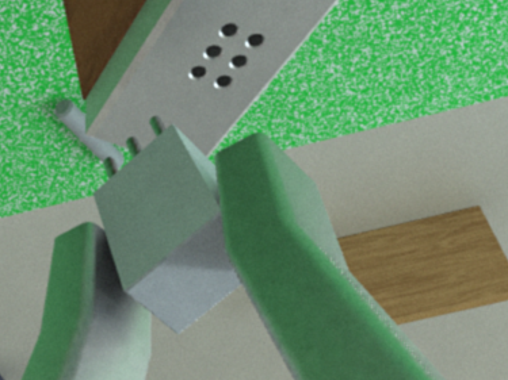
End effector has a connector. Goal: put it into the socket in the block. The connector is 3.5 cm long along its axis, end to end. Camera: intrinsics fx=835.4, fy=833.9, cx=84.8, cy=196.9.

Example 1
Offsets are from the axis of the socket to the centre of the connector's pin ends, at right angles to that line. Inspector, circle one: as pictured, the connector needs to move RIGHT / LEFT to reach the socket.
Right
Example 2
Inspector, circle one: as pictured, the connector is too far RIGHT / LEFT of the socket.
Left
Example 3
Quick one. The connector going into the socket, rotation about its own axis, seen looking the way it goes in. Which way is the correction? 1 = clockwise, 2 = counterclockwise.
2
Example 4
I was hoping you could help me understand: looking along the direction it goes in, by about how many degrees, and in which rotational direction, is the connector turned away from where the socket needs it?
25° clockwise
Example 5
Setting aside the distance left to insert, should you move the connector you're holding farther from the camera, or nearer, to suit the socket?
Nearer
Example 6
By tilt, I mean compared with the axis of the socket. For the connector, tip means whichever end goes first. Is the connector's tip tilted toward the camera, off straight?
No.
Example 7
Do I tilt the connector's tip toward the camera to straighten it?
Yes.
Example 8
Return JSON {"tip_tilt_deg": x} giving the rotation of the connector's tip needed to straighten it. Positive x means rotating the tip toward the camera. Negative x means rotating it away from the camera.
{"tip_tilt_deg": 18}
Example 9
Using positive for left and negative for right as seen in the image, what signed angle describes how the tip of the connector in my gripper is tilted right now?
13°
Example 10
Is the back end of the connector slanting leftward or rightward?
It slants rightward.
